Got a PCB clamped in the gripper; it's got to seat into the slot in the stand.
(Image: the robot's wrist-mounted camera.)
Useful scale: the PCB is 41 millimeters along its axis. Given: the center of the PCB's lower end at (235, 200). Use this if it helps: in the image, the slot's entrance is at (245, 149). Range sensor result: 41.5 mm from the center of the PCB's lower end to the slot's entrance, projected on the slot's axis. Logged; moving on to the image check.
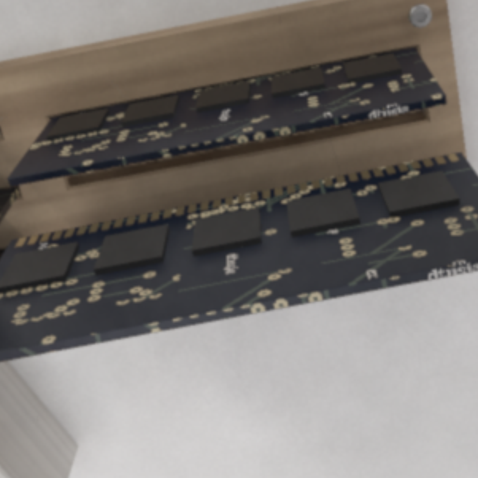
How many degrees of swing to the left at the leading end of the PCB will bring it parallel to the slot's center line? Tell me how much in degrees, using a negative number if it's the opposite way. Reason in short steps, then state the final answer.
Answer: Leading end at (235, 200)
30 mm back along its center line: (234, 276)
If it were straight, that would be at (228, 281)
The difference has a component of 5.2 px to the right
At about 7.56 px/mm, that's 5.2 / 7.56 = 0.7 mm
Its rear end leans asin(0.7 / 30) = 1° that way, so its leading end points to the left
Final answer: -1

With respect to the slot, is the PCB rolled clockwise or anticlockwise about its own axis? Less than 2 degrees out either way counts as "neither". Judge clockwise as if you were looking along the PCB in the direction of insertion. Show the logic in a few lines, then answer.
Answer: Across its leading end, its midline runs from (22, 241) to (452, 158)
Matched to the slot, that would run from (22, 241) to (452, 158)
So it's rolled about 0°
Final answer: neither

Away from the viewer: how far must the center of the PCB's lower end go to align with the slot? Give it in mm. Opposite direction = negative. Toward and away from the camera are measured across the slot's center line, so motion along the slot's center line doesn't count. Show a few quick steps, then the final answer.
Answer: Leading end at (235, 200), slot at (245, 149)
Gap along the axis ≈ 41.5 mm
Pushed straight in, it lands at (242, 125)
Its miss has a component of 23.4 px toward the viewer
Scale that way ≈ 4.75 px/mm
Offset = 23.4 / 4.75 = 4.9 mm
Final answer: 4.9

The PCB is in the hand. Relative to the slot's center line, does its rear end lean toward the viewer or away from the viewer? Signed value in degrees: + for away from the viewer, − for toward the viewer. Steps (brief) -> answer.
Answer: If it were straight, the PCB would be seen about 21° from end-on
It's seen about 20° from end-on
Its rear end leans 21 - 20 = 1° toward the viewer, so its leading end points away from the viewer
Final answer: -1

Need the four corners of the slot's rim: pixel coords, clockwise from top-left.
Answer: (71, 177), (420, 111), (422, 121), (74, 186)

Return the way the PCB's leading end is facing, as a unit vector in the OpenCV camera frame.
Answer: [-0.04, -0.36, 0.93]
